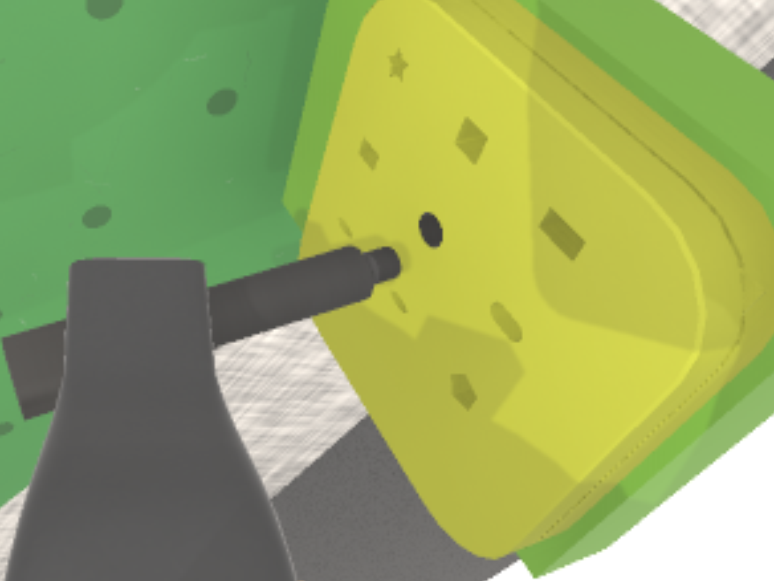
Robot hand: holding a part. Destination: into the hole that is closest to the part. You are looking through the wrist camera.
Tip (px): (391, 261)
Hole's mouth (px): (430, 230)
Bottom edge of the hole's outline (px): (436, 247)
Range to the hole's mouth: 11.7 cm
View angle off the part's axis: 60°
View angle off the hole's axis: 56°
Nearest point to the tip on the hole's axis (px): (403, 237)
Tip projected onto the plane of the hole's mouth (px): (417, 254)
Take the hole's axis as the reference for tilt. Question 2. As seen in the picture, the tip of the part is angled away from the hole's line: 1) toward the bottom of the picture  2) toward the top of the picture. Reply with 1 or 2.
2
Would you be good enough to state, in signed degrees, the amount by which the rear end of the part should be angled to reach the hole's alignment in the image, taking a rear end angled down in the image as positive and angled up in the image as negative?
-2°
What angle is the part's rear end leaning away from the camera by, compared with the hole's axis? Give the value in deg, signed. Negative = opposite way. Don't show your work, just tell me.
1
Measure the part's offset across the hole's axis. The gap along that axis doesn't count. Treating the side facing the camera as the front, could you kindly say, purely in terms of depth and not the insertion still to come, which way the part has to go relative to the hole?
Toward the front
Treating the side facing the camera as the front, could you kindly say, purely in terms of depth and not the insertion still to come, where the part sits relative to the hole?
Behind it
